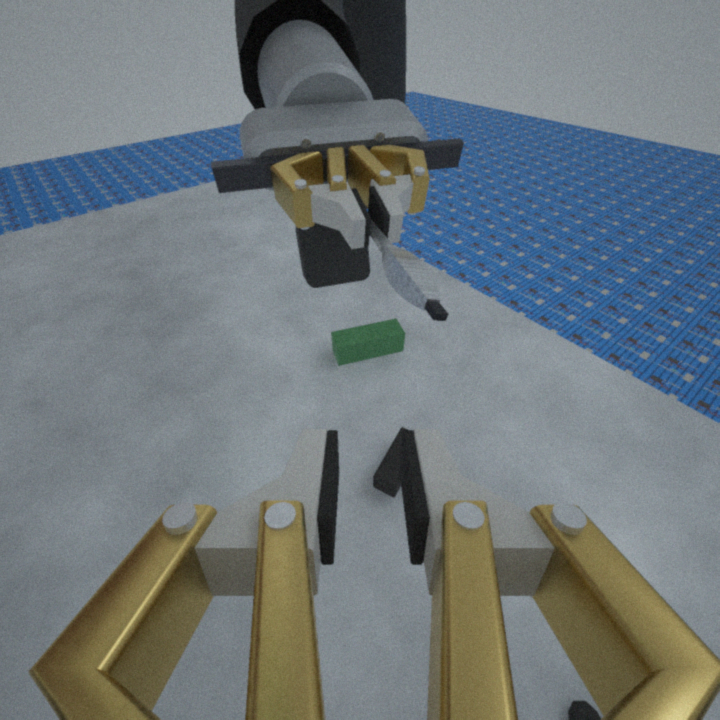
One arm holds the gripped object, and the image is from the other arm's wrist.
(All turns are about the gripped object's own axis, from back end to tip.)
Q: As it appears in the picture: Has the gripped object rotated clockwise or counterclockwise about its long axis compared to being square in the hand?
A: clockwise
